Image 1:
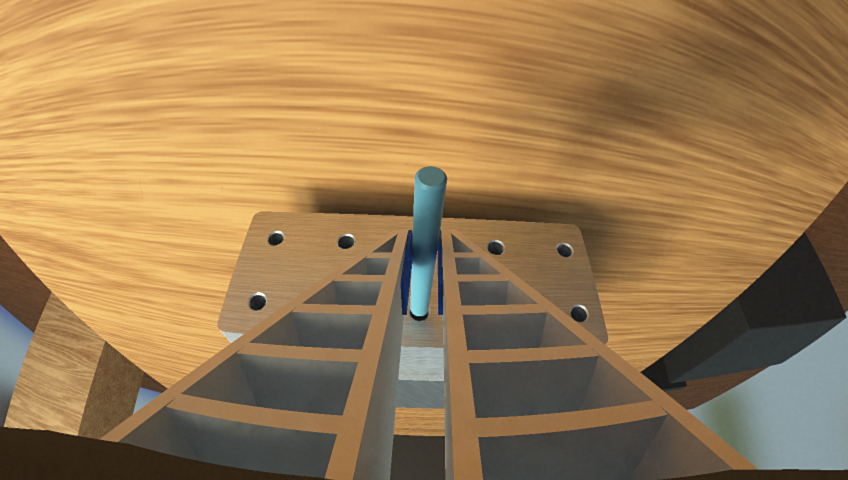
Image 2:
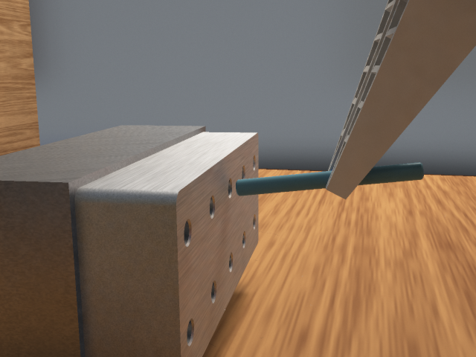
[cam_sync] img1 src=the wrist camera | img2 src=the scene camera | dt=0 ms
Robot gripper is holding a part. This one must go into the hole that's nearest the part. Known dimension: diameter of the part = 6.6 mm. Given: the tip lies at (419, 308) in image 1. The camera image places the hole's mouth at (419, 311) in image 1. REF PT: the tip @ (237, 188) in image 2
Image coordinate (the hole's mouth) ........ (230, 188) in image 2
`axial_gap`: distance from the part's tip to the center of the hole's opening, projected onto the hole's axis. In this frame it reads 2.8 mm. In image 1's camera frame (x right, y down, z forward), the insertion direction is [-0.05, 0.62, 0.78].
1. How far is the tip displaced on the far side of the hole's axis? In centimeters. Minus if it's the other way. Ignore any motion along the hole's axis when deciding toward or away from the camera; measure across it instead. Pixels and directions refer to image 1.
-0.01
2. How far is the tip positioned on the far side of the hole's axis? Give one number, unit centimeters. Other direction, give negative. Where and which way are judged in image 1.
-0.01
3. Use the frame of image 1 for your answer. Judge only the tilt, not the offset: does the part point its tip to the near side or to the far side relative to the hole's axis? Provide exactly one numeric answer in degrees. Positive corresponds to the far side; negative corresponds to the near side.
7
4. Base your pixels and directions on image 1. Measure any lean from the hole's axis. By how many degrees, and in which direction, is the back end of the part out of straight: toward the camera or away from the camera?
7°, toward the camera
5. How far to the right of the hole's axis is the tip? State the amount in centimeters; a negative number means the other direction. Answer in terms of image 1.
-0.01
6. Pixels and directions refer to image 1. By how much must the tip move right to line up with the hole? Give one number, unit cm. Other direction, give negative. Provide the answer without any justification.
0.01
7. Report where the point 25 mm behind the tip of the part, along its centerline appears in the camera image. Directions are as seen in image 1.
(422, 277)
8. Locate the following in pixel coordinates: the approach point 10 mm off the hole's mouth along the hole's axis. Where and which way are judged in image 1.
(420, 298)
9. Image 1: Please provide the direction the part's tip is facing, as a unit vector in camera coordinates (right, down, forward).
[-0.04, 0.52, 0.85]
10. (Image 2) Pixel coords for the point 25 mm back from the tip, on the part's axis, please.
(299, 182)
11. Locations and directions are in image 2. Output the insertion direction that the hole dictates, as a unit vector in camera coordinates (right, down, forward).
[-0.98, -0.03, 0.18]
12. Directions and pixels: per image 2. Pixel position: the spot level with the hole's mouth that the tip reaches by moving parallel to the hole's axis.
(230, 187)
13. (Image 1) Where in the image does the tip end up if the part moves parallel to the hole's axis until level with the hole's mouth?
(419, 312)
